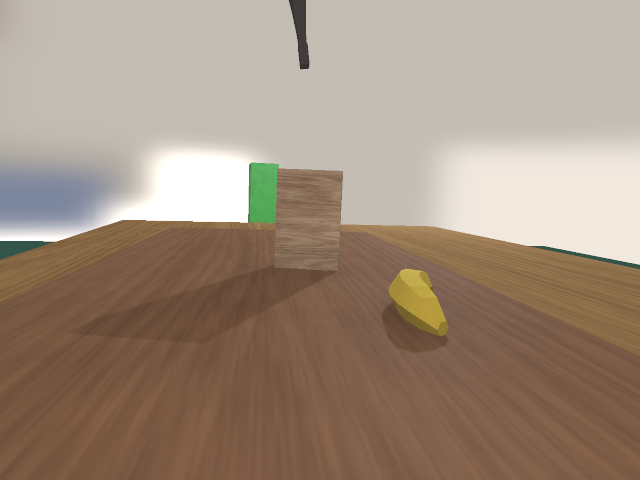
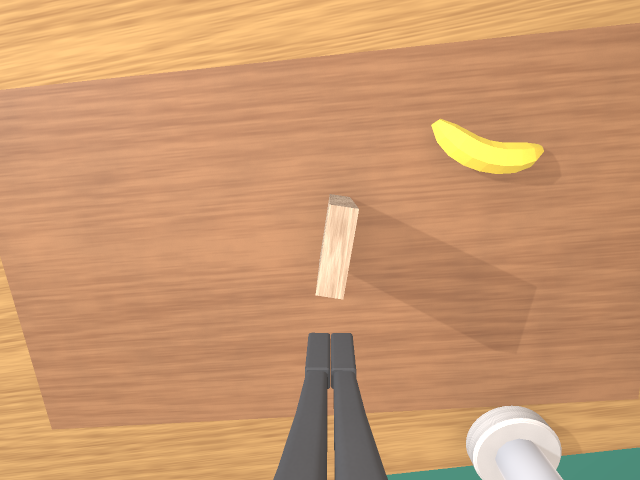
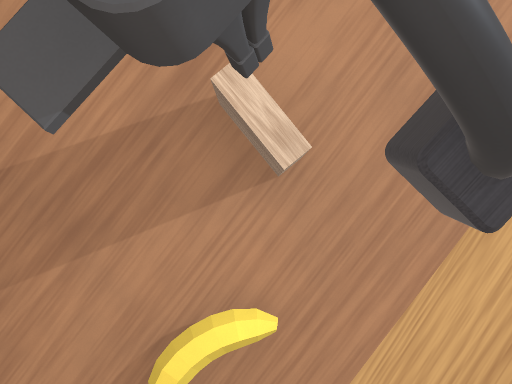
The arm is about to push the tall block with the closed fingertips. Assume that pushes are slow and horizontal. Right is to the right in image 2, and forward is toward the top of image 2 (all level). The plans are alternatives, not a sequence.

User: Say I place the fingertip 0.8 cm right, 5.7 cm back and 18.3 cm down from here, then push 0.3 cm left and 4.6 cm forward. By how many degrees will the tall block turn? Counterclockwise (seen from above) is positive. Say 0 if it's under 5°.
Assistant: 0

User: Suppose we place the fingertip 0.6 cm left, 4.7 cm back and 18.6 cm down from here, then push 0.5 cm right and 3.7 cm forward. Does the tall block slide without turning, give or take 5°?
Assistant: Yes

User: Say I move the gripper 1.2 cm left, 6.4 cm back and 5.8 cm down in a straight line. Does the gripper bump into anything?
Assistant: No.

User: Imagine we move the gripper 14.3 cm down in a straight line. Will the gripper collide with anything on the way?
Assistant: Yes.

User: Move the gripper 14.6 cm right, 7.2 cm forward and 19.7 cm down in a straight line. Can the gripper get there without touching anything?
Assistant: No
